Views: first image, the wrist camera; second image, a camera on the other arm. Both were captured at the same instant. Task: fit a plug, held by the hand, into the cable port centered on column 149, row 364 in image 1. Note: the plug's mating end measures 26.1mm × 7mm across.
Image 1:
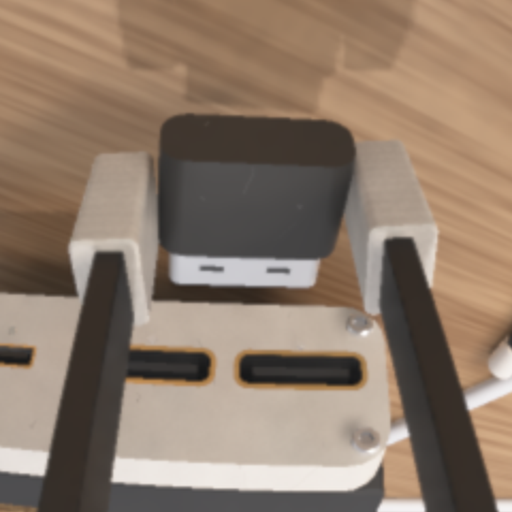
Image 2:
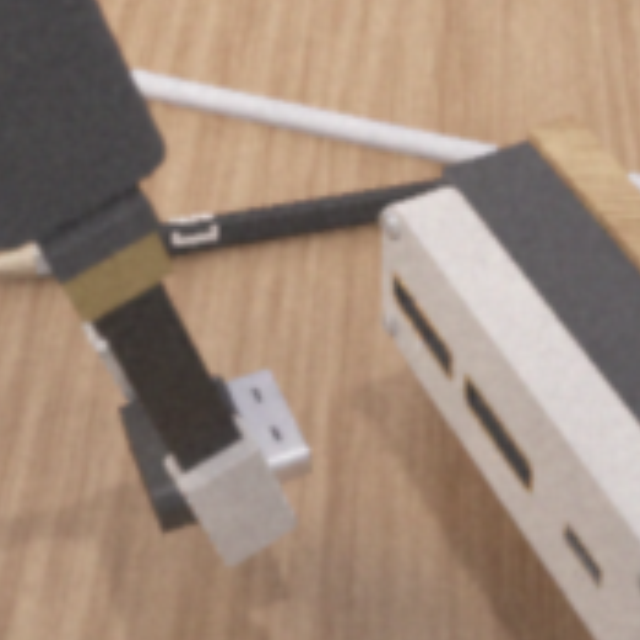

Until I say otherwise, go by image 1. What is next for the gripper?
Swing the plug's back end 5.0° left and 2.0° closer to the camera, pivoting on its leading end. Roll it 3.8° clockwise, as seen from its back end. Move the plug 20.0 mm left and 4.1 mm farther from the camera. Then guide it straight in.
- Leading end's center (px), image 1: (242, 271)
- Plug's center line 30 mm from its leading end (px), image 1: (258, 142)
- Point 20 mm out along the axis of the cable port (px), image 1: (139, 312)
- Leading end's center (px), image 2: (289, 419)
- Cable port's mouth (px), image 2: (497, 432)
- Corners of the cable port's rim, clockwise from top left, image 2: (466, 374), (532, 467), (529, 492), (464, 400)
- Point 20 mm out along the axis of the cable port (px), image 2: (406, 467)
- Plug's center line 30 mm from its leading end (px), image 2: (142, 468)
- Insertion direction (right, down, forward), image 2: [0.88, -0.31, 0.36]
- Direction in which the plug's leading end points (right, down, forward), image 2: [0.92, -0.29, 0.27]
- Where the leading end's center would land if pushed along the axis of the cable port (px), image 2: (449, 361)
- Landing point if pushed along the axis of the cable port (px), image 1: (243, 371)

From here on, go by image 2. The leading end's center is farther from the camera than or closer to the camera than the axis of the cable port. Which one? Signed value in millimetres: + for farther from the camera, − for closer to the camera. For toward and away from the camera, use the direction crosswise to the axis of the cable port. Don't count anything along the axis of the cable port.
11.8

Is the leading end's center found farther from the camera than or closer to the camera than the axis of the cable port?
Farther
